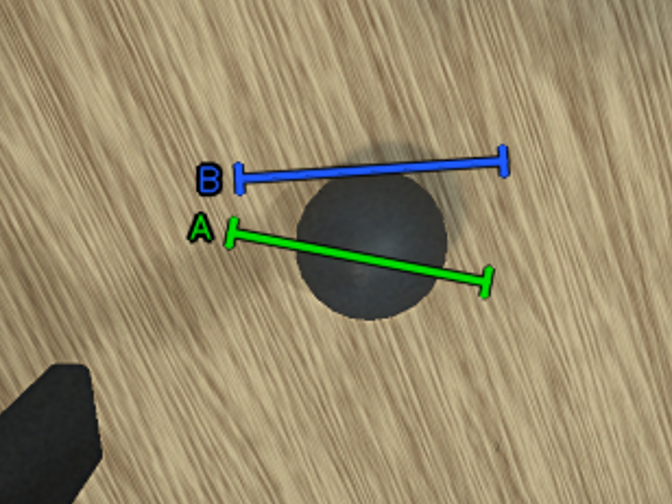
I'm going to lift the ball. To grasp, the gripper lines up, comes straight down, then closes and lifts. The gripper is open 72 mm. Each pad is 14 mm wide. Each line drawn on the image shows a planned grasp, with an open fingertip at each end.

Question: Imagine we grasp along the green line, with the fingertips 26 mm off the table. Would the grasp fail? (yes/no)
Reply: no
